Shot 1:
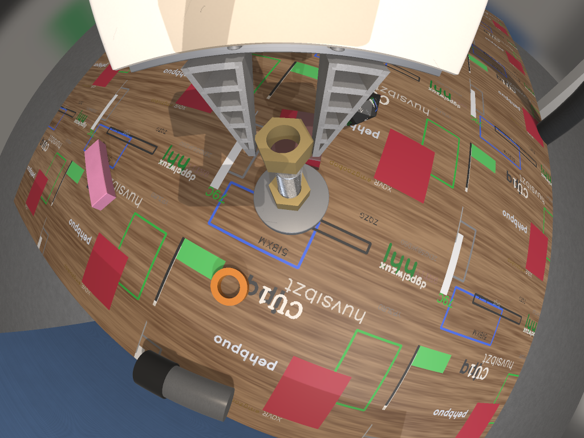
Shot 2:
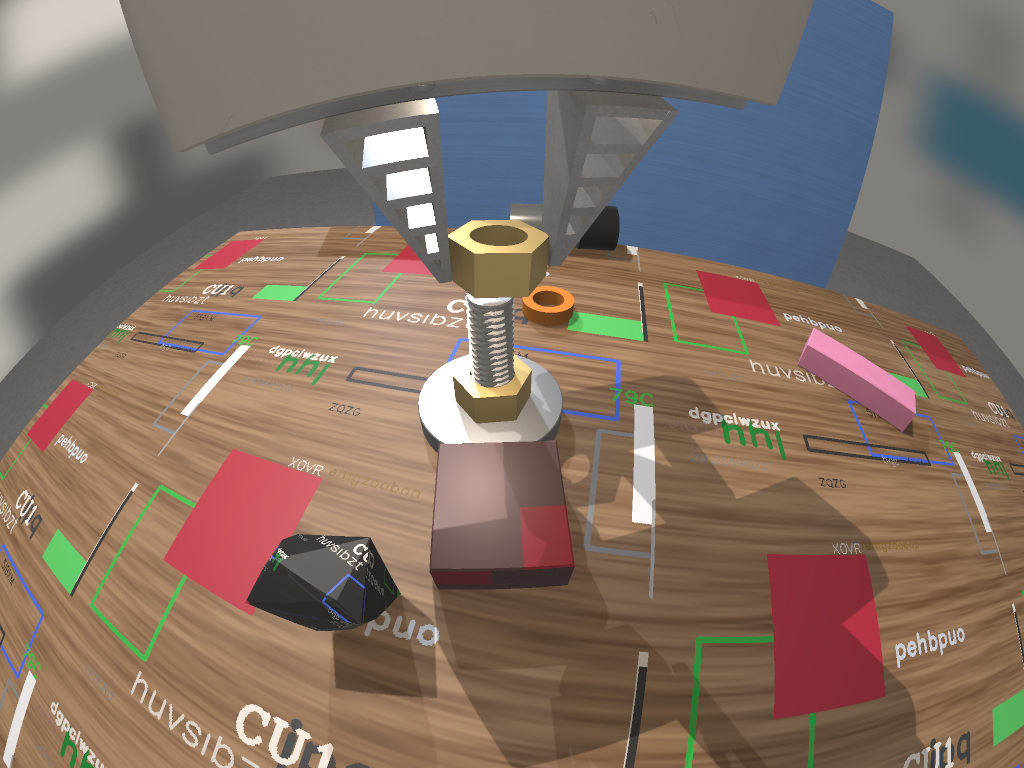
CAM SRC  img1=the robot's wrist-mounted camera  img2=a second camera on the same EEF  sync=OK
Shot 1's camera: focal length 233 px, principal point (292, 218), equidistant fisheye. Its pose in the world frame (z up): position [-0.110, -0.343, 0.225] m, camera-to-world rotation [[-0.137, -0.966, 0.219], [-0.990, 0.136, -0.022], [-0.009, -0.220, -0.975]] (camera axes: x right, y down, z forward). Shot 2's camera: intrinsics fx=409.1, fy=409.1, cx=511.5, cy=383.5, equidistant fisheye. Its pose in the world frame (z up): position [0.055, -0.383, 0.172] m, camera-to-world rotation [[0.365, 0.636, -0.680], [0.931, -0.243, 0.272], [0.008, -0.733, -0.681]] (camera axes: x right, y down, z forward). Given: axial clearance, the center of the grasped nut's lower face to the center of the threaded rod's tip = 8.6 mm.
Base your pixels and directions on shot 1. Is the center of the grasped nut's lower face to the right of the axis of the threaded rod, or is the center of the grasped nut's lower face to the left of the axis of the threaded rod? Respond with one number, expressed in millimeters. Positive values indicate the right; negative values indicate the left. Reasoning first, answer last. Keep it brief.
Leading end at (285, 151), threaded rod at (288, 166)
Gap along the axis ≈ 8.6 mm
Pushed straight on, it lands at (285, 159)
Its miss has a component of 2.1 px to the left
Scale that way ≈ 1.77 px/mm
Offset = 2.1 / 1.77 = 1.2 mm
So: -1.2

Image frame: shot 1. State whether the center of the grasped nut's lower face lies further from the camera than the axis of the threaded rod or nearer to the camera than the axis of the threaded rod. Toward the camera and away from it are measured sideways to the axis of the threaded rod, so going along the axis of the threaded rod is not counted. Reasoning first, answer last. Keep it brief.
Shot 1: leading end at (285, 151), threaded rod at (288, 166)
Shot 2: leading end at (497, 276), threaded rod at (490, 294)
Let g be the gap along the axis, d the offset away from shot 1's camera, and s the offset to the right in shot 1
s ≈ -1.2 mm
In shot 1 it looks 8.1 mm out along the axis: 0.43 g + 0.9 d + 0.01 s = 8.1
In shot 2 it looks 5.2 mm out along the axis: 0.86 g - 0.49 d - 0.12 s = 5.2
Solving: g = 8.7 mm, d = 4.9 mm
So: further
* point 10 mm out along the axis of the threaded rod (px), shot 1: (287, 158)
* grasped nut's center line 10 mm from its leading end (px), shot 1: (283, 142)
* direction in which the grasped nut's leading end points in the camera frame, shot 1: [0.05, 0.22, 0.97]
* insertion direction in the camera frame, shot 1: [0.01, 0.22, 0.98]
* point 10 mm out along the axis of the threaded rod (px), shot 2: (489, 266)
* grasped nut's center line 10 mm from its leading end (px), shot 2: (498, 246)
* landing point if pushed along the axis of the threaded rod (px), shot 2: (497, 301)

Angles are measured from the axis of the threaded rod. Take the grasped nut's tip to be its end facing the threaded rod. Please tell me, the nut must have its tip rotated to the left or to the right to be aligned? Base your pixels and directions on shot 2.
To the right.

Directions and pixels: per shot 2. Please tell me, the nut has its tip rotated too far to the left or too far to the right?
Too far to the left.
